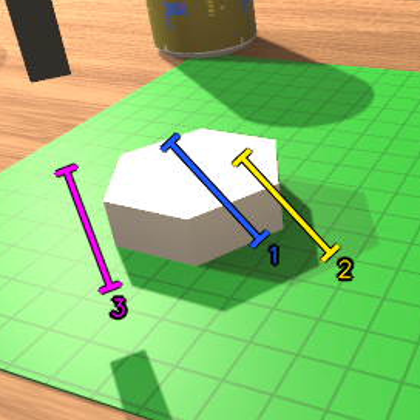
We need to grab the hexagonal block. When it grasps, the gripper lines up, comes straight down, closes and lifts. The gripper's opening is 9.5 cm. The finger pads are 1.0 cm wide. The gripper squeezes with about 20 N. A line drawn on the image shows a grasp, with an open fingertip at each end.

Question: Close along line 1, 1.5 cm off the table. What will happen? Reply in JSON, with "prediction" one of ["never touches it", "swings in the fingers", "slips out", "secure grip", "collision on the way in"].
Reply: {"prediction": "secure grip"}
